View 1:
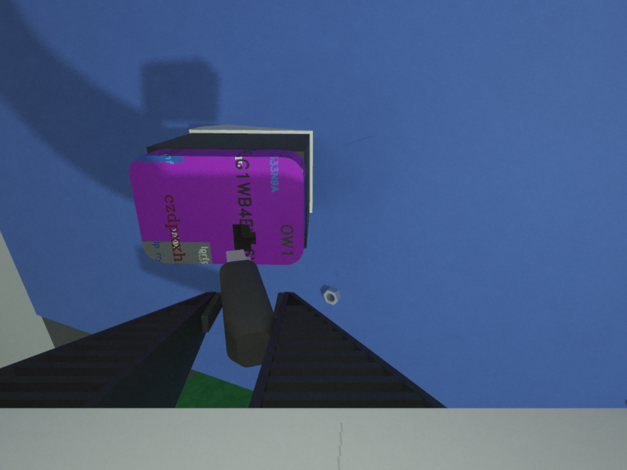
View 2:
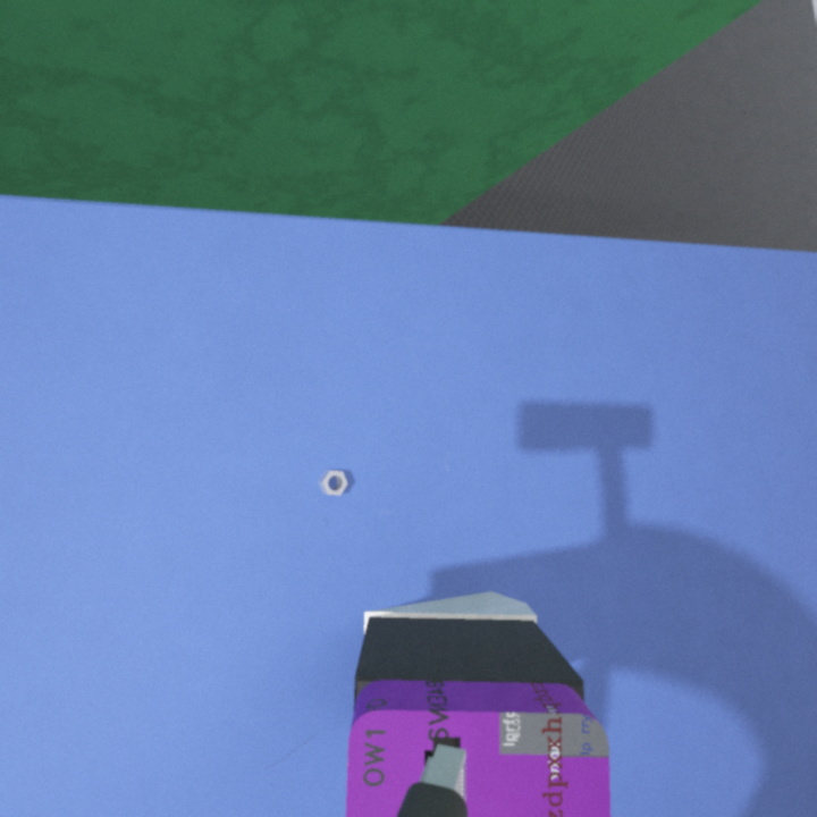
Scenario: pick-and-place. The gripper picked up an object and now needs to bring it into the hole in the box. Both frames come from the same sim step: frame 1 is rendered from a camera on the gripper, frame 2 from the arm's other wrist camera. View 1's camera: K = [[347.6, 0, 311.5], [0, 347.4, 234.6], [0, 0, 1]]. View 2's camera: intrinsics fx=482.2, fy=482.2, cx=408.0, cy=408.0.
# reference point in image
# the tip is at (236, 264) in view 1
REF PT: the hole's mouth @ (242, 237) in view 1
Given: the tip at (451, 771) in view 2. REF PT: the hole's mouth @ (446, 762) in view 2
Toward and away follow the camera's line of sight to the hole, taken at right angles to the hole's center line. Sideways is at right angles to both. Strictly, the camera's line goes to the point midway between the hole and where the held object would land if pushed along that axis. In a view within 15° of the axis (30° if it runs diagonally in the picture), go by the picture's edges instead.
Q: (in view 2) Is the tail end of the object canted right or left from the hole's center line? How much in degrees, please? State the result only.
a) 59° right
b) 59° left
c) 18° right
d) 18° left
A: d

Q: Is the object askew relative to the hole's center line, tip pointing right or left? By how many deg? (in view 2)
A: right, 18°

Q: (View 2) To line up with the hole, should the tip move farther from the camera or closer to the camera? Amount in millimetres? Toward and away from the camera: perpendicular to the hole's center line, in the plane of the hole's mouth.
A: farther, 5.3 mm

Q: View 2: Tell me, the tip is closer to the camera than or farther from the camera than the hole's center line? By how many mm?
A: closer, 5.3 mm
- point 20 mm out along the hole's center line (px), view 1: (230, 259)
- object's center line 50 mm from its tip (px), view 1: (251, 337)
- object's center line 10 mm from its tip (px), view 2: (442, 803)
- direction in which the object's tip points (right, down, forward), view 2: [0.29, 0.05, 0.96]
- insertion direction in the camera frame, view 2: [-0.01, 0.12, 0.99]
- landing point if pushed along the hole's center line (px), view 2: (446, 739)
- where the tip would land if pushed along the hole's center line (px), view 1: (243, 249)

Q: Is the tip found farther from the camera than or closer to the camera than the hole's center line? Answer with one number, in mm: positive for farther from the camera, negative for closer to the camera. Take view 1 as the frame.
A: 4.8

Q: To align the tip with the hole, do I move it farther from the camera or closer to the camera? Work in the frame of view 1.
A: closer
